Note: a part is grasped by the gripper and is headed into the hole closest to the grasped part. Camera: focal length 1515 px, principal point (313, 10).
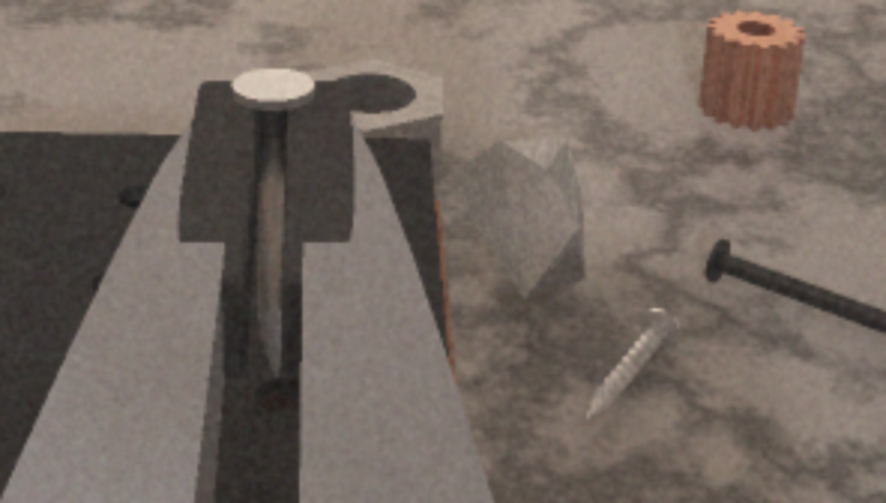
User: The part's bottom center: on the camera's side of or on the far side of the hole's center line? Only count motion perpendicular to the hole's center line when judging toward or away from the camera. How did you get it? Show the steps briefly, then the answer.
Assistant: Bottom at (276, 374), hole at (282, 394)
Gap along the axis ≈ 3.5 mm
Pushed straight in, it lands at (276, 402)
Its miss has a component of 8.1 px towards the camera
Scale that way ≈ 6.02 px/mm
Offset = 8.1 / 6.02 = 1.3 mm
Answer: Camera's side
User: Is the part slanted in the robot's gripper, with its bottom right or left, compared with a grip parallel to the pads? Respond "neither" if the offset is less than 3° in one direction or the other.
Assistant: neither
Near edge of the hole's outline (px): (283, 412)
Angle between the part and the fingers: 90°
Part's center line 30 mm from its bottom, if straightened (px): (274, 107)
